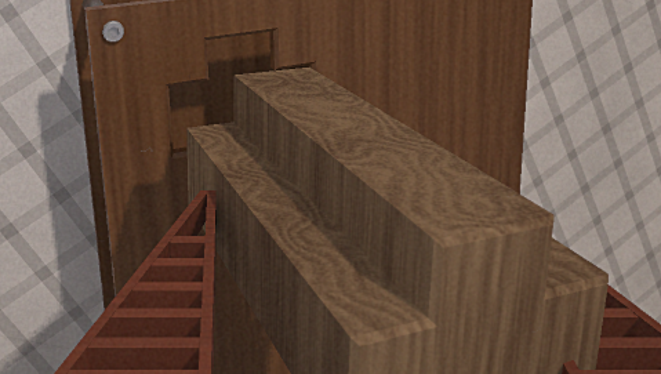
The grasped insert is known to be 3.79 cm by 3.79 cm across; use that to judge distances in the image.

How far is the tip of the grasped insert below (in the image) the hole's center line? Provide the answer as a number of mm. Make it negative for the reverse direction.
1.2

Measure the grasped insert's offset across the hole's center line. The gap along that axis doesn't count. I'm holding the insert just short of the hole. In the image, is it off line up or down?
down

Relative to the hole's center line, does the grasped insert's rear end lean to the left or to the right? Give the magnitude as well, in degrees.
0°

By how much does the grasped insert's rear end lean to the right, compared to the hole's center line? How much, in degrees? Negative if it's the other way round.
0

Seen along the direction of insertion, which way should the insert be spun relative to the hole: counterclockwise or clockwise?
It should be spun counterclockwise.

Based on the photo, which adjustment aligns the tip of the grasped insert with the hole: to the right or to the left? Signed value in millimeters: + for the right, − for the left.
3.6

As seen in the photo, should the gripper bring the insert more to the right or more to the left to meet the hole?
It should bring it more to the right.
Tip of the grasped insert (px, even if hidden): [270, 153]
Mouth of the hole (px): [245, 109]
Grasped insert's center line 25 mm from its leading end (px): [321, 203]
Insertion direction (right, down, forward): [-0.32, -0.23, 0.92]
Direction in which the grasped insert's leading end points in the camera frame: [-0.32, -0.23, 0.92]
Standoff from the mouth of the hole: 25.5 mm
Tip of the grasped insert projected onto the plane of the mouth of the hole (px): [231, 115]
